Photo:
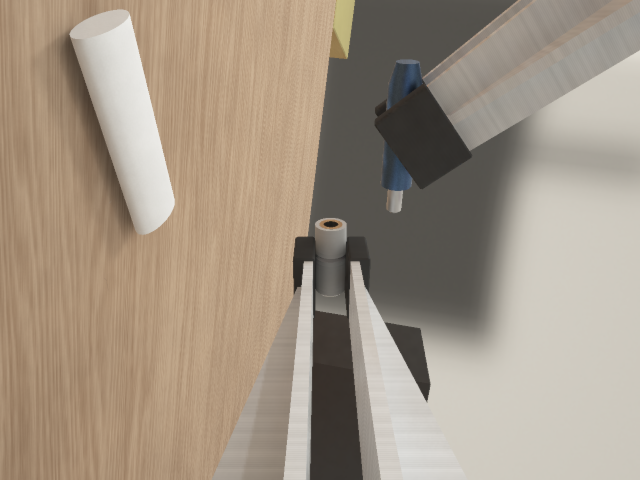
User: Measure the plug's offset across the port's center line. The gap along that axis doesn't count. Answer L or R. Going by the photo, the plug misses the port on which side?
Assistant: R

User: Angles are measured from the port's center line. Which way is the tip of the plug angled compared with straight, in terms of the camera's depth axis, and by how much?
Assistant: Away from the camera, 5.9°

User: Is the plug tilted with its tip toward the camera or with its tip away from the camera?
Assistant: It's tilted 5.9° with its tip away from the camera.

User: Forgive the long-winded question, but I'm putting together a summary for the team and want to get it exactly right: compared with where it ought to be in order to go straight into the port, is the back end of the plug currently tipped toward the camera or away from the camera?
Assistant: Toward
